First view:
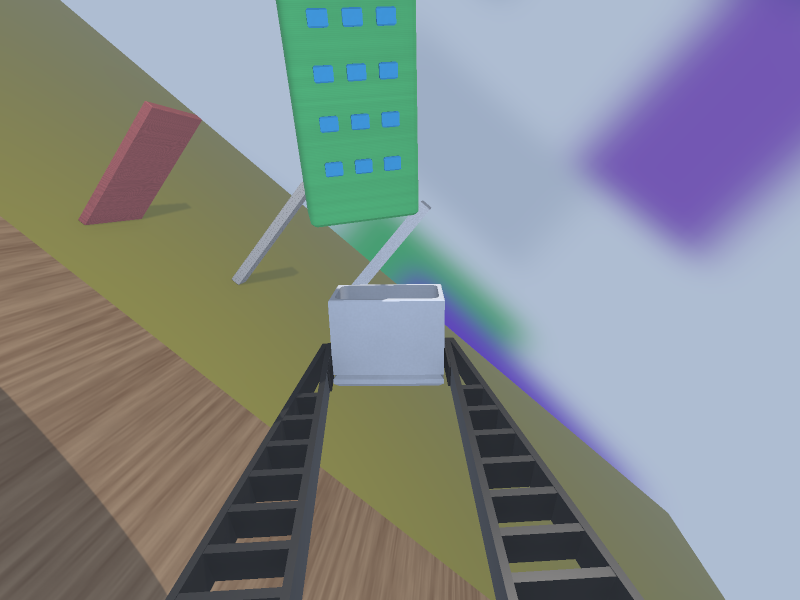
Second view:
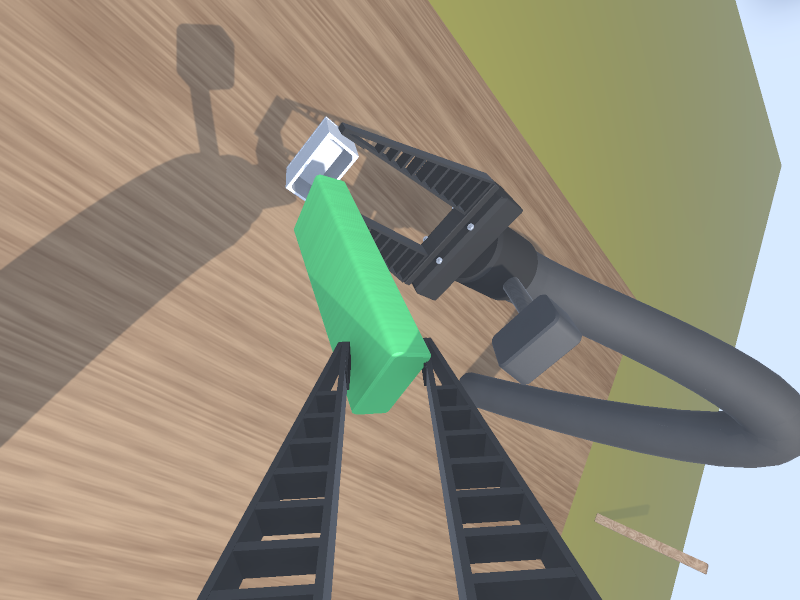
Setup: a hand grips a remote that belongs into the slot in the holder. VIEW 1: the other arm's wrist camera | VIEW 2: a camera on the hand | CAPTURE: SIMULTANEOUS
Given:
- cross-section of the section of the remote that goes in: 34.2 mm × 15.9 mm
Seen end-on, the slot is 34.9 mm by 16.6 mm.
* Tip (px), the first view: [362, 213]
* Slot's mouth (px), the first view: [387, 291]
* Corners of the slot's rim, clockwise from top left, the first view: [341, 285], [436, 284], [439, 298], [333, 299]
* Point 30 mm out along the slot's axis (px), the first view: [385, 203]
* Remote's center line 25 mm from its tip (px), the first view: [356, 132]
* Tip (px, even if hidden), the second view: [318, 206]
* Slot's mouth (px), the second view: [322, 172]
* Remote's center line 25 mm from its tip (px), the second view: [331, 237]
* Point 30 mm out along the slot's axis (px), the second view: [325, 196]
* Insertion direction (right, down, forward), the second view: [-0.19, -0.61, 0.77]
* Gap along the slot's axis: 27.0 mm
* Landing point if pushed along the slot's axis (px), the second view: [316, 184]
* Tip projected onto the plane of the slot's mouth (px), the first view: [366, 293]
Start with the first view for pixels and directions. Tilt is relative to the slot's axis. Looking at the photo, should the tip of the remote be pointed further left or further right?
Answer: It should be pointed further left.
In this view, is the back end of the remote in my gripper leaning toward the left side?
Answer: Yes
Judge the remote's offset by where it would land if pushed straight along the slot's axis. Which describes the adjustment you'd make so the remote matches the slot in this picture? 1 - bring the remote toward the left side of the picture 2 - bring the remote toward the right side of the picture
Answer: 2
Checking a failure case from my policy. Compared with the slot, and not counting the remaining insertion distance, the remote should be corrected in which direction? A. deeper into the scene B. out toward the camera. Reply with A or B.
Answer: A
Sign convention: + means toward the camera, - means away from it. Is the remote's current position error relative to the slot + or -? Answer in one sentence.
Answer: The error is +.
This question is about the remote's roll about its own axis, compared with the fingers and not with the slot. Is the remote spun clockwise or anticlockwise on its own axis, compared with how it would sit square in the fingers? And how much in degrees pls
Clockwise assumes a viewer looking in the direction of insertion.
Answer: 29.6 deg clockwise
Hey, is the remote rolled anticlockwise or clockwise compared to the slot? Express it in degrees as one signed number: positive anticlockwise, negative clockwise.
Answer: 16.7
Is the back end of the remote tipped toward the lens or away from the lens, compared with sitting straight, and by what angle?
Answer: Toward the lens, 13.6°
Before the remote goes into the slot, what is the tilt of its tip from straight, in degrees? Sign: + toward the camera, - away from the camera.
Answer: -13.6°
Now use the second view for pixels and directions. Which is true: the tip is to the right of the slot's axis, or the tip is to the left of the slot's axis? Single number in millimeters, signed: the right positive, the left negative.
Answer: -3.6
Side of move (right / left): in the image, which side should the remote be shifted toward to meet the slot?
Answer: Right
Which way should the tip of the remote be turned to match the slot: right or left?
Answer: Right
